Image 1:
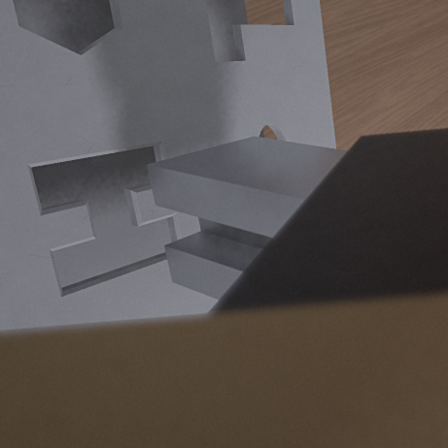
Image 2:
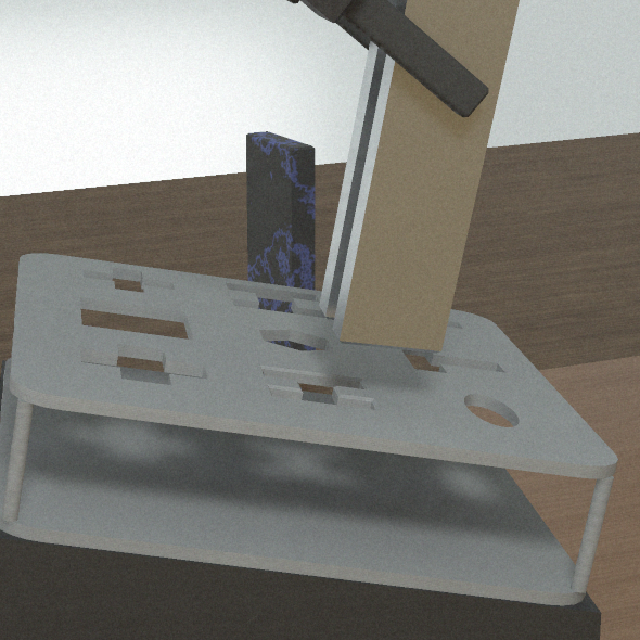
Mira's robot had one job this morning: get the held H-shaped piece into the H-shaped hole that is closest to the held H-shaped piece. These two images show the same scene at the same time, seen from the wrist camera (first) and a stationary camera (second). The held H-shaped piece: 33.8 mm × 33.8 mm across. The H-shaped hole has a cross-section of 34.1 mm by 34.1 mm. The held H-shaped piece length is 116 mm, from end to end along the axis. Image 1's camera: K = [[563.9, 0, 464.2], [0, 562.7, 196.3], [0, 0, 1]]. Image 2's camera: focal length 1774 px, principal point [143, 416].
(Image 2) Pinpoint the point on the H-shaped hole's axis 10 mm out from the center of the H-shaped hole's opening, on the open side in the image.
[324, 358]
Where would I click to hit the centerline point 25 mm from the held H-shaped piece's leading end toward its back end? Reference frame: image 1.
[272, 220]
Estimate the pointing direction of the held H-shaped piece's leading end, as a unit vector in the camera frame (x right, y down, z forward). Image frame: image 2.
[-0.14, 0.92, 0.37]
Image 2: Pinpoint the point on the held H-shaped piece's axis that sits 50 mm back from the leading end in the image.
[408, 184]
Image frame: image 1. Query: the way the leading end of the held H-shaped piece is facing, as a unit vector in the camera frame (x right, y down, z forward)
[-0.86, -0.16, 0.48]
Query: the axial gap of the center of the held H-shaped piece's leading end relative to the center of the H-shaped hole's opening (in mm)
21.4 mm
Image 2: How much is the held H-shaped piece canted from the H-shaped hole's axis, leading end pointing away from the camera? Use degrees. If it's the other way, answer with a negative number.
5
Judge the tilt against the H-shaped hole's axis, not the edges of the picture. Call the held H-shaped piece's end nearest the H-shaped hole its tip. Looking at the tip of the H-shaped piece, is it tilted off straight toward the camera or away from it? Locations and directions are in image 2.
Away
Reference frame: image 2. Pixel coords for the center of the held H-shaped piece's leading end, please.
[378, 331]
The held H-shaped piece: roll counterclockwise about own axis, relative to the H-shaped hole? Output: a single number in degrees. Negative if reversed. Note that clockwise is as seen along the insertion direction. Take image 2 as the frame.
4
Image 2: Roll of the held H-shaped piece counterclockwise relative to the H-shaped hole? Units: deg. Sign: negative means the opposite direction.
4
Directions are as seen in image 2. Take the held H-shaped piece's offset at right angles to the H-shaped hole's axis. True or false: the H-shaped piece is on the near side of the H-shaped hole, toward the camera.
False
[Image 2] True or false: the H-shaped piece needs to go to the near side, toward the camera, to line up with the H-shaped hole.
True
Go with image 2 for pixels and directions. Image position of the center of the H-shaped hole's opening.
[318, 387]
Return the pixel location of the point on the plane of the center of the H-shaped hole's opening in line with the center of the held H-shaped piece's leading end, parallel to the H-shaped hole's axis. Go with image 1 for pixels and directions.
[167, 199]
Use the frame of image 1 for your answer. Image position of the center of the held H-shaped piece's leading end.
[212, 205]
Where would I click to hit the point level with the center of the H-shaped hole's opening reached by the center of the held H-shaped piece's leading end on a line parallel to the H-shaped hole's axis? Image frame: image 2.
[365, 393]
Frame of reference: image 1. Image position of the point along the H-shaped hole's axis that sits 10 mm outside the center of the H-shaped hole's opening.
[135, 217]
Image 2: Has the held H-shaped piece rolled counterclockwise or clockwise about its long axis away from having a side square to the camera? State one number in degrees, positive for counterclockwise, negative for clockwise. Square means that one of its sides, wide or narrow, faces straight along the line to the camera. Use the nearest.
16
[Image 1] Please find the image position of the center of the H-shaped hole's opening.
[115, 214]
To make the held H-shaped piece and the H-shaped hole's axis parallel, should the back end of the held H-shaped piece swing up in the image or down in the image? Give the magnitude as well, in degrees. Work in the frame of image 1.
up, 4°
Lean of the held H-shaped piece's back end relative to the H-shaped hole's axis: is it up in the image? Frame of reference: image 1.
no
